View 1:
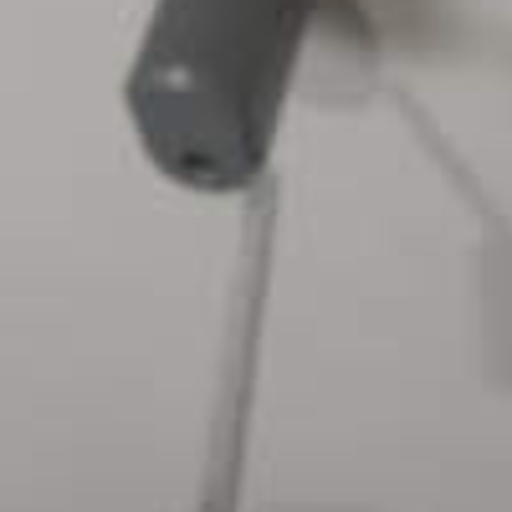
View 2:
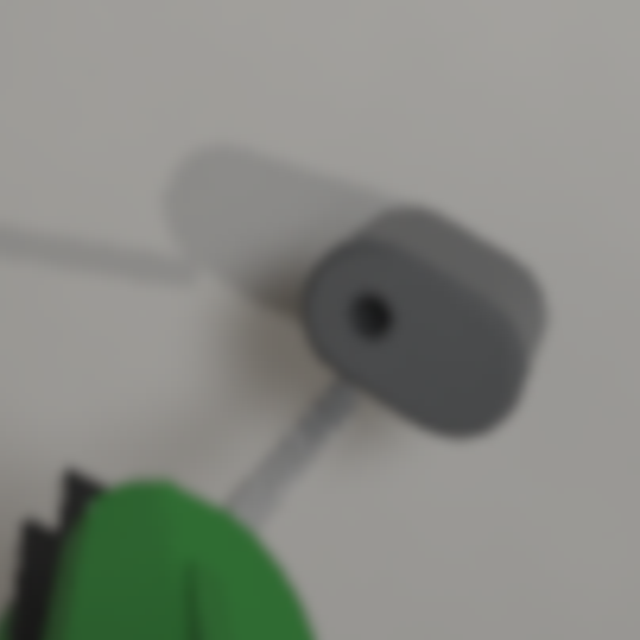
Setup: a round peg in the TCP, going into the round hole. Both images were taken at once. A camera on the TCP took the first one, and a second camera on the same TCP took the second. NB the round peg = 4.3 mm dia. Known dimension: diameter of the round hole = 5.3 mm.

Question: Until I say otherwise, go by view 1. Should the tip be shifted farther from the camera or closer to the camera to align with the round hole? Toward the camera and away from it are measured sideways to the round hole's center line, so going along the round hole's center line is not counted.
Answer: Farther
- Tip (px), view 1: [264, 176]
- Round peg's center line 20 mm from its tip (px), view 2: [291, 458]
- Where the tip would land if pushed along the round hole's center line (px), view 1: [267, 167]
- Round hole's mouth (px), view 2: [368, 317]
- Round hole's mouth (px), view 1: [200, 165]
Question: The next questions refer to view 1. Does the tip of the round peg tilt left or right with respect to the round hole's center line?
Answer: Left
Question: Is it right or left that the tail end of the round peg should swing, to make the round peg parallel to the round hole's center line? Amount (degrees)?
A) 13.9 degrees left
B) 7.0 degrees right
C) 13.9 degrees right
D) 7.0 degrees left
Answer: D
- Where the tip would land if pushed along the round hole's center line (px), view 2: [343, 396]
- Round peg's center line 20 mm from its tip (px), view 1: [244, 319]
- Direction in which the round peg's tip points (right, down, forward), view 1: [0.17, -0.80, 0.58]
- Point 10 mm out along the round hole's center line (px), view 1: [179, 229]
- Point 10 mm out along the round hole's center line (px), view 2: [352, 333]
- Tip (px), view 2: [341, 398]
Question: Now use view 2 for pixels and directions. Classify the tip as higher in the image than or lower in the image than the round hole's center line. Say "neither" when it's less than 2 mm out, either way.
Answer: Lower
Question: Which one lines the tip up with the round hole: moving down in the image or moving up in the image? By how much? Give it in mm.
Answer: 9.2 mm up
